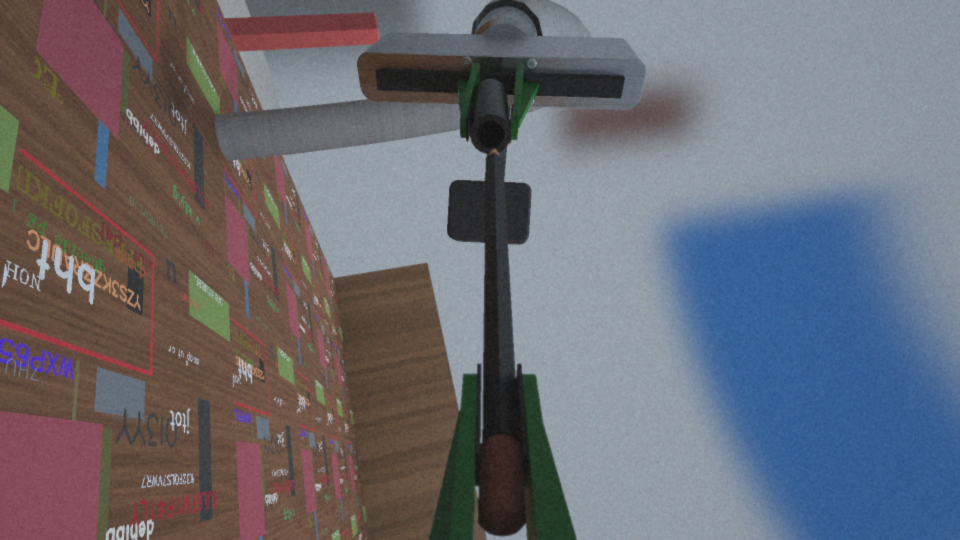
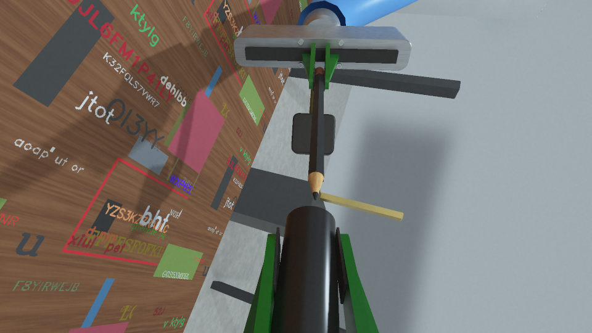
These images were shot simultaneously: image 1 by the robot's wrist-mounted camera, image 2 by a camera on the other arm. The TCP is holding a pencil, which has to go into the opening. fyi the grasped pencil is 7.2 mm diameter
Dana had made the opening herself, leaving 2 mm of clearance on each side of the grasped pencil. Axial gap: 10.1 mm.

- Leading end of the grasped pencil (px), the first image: (493, 148)
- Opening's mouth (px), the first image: (490, 134)
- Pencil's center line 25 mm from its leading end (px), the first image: (494, 177)
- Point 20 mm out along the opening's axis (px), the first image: (490, 155)
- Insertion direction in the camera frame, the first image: [0.01, -0.62, 0.79]
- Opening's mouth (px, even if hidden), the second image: (310, 223)
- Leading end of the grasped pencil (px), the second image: (315, 199)
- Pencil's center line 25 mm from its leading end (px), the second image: (316, 159)
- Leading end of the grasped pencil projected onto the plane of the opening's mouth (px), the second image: (314, 220)
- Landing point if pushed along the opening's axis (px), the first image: (493, 138)

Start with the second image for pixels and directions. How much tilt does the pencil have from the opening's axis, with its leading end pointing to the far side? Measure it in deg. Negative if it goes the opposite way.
-0.1

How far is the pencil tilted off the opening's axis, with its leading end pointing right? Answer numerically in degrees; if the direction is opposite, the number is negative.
+0.2
